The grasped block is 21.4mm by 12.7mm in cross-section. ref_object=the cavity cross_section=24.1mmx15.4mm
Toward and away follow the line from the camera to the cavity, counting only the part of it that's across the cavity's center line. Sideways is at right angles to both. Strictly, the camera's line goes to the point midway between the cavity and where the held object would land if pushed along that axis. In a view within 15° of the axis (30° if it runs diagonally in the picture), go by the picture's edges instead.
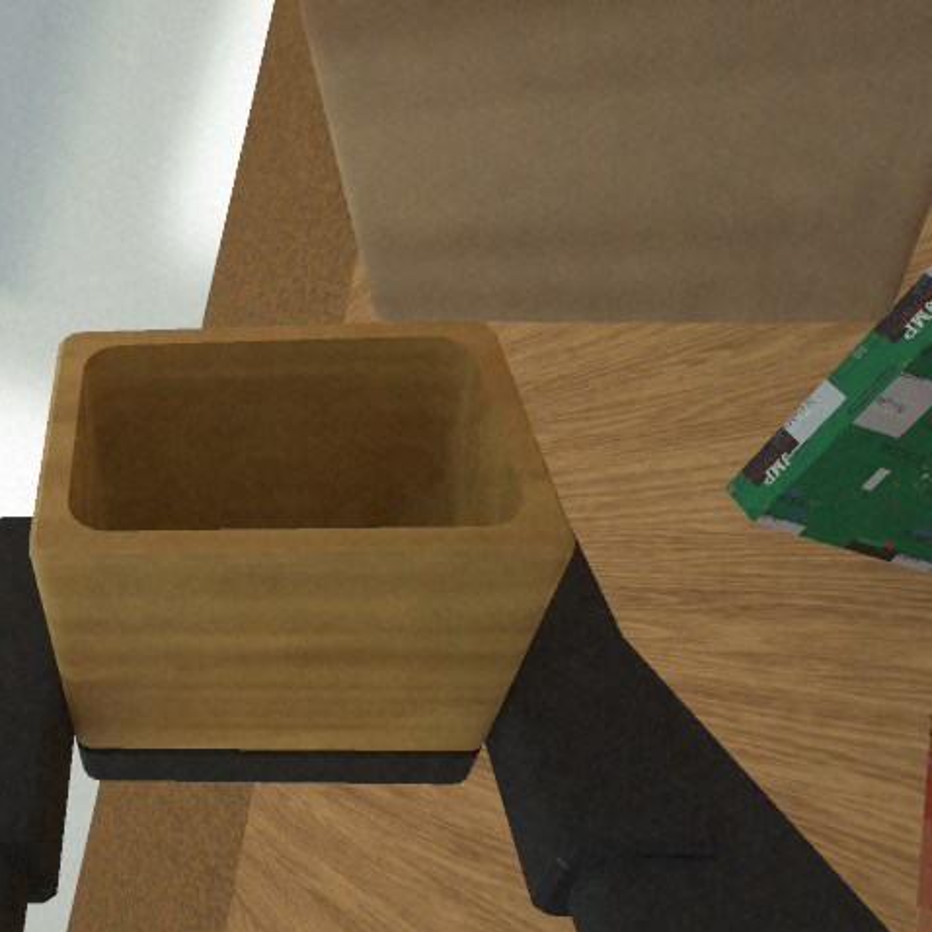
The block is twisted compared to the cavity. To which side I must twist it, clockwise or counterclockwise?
Counterclockwise
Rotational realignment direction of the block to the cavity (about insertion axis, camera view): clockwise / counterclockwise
counterclockwise
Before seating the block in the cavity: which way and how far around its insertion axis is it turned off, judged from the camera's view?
clockwise 21°
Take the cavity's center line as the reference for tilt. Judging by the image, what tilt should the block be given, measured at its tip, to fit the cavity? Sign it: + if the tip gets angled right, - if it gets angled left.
-15°
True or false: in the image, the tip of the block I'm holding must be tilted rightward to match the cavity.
False
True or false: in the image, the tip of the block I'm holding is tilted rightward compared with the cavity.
True
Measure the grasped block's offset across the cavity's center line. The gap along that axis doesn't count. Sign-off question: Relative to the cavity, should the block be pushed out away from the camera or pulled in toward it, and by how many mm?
In toward the camera, 7.8 mm
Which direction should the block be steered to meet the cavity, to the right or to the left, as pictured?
It should be steered to the left.
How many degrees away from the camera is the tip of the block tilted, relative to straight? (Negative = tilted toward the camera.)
11°
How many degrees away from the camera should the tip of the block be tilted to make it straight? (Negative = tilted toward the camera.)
-11°
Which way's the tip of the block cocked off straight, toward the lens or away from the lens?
Away
